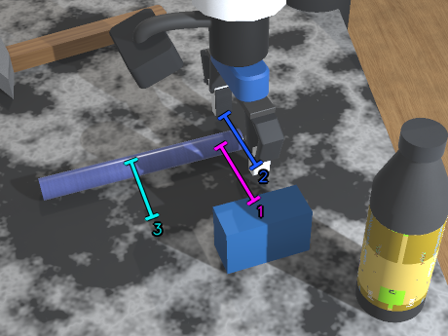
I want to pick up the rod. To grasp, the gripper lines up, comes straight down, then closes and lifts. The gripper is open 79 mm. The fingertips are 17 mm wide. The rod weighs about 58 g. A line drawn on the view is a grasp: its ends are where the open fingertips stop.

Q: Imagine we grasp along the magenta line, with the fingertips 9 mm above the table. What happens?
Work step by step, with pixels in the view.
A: Open fingertips: (220, 145) and (253, 200)
Way in: a finger hits the rod at (228, 134).
Answer: A finger hits the rod on the way in.
